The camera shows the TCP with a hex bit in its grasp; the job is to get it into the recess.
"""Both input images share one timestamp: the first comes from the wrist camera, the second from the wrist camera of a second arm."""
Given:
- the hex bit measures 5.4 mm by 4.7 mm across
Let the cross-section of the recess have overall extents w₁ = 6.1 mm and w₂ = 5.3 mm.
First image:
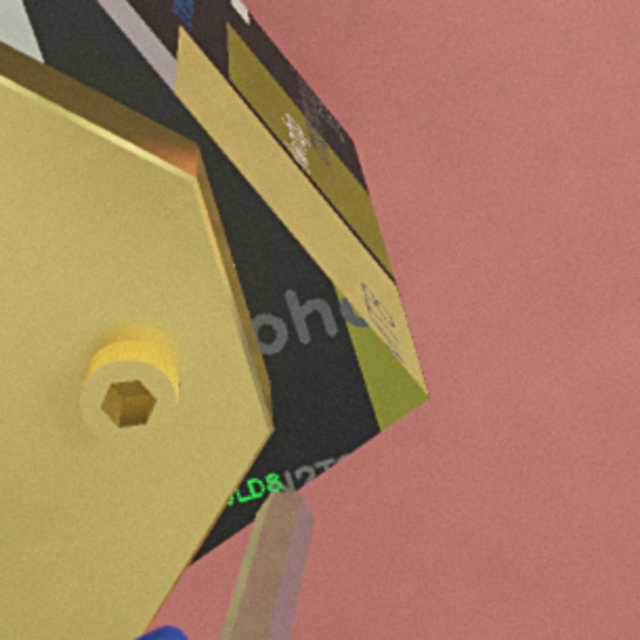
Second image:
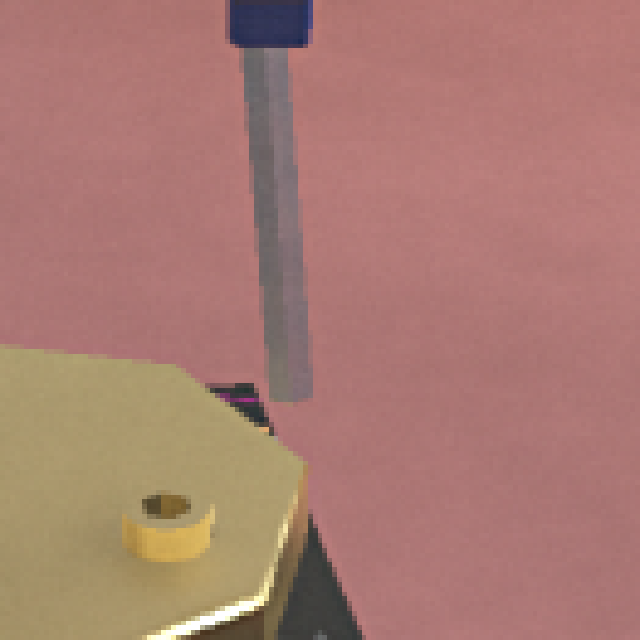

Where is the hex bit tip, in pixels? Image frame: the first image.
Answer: (286, 515)
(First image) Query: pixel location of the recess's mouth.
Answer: (128, 404)
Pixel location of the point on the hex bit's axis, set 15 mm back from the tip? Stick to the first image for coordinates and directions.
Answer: (265, 597)
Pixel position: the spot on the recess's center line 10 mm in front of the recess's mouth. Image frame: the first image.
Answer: (123, 454)
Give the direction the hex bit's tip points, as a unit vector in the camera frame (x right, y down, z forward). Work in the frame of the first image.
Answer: [0.17, -0.13, 0.98]
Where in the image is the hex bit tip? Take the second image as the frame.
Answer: (291, 397)
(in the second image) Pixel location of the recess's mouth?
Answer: (166, 505)
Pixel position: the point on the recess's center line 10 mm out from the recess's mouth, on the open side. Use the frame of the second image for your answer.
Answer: (166, 431)
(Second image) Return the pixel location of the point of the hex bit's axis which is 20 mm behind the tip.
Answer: (277, 216)
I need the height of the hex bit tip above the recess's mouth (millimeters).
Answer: 19.1
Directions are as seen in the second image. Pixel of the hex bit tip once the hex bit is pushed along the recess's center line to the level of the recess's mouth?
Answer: (285, 545)
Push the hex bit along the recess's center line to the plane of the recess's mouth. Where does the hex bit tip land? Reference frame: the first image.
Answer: (276, 411)
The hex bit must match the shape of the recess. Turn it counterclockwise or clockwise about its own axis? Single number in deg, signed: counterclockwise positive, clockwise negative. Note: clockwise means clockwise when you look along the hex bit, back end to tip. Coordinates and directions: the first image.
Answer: 10
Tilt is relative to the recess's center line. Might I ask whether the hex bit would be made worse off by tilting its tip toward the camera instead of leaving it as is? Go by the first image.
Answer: No
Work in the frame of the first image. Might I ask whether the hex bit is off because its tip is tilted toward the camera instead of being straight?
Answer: No
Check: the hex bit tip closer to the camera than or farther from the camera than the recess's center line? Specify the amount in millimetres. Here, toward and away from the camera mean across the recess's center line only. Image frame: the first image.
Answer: 0.8 mm farther
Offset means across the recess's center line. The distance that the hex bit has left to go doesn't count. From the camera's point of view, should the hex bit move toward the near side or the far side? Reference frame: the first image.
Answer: Toward the near side.
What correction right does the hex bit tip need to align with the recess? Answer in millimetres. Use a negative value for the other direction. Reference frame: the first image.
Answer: -15.7
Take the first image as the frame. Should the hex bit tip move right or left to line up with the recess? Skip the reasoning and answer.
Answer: Left
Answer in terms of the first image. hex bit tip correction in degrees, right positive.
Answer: -10
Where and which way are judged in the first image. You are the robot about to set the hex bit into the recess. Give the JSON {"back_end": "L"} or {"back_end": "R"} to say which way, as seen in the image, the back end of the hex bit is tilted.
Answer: {"back_end": "L"}
